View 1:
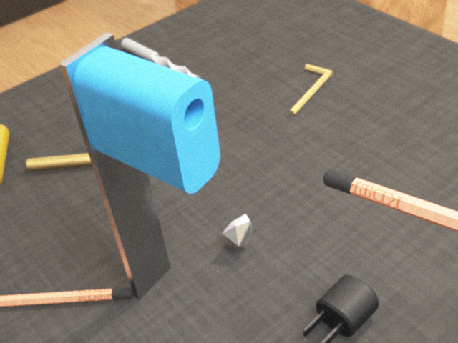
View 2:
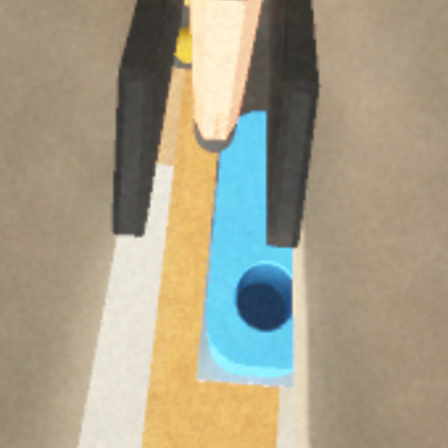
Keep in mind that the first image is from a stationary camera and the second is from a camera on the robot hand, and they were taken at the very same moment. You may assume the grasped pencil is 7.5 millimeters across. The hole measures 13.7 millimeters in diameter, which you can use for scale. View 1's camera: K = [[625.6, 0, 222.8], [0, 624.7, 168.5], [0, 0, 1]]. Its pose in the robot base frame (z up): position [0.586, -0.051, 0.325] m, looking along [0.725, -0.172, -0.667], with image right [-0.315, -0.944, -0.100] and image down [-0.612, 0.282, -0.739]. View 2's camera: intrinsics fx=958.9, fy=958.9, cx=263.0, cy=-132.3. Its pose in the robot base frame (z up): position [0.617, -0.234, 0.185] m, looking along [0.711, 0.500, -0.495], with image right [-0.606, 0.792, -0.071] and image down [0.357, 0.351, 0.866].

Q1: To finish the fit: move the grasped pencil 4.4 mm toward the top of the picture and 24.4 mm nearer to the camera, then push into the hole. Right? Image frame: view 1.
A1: Not yet. Swing the grasped pencil's tail end 2° toward the bottom of the picture and 4° further from the camera, pivoting on its leading end. Then make that move, and slide it straight in.
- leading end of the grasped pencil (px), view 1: (326, 176)
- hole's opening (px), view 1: (194, 114)
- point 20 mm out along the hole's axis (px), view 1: (231, 128)
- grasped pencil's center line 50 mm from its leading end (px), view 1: (440, 216)
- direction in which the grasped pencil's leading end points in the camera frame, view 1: [-0.77, -0.29, 0.56]
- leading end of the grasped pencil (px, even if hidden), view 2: (214, 132)
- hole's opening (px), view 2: (266, 295)
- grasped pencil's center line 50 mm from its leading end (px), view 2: (220, 68)
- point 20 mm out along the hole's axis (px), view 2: (270, 285)
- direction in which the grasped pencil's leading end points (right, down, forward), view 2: [-0.06, 0.42, 0.90]
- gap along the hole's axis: 58.1 mm
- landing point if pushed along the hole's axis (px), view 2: (214, 195)
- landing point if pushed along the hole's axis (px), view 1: (218, 133)
